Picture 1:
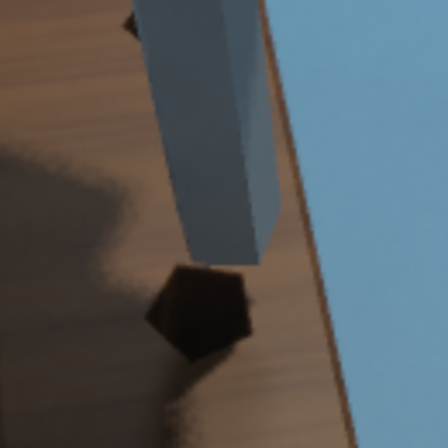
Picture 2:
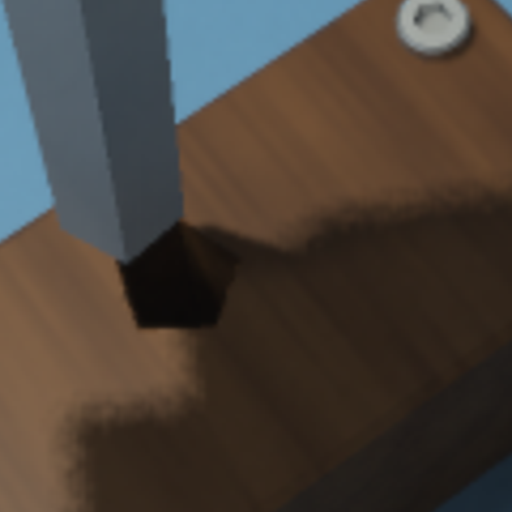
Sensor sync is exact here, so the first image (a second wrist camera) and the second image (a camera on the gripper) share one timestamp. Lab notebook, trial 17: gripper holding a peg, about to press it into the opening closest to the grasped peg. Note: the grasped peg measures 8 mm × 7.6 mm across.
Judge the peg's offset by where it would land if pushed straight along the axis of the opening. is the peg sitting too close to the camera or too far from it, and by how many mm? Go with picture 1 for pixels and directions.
too far from the camera, 2.0 mm
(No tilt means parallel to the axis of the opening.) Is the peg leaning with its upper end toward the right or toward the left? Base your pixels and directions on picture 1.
Its upper end is leaning toward the left.
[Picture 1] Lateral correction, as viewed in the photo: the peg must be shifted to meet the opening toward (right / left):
Left
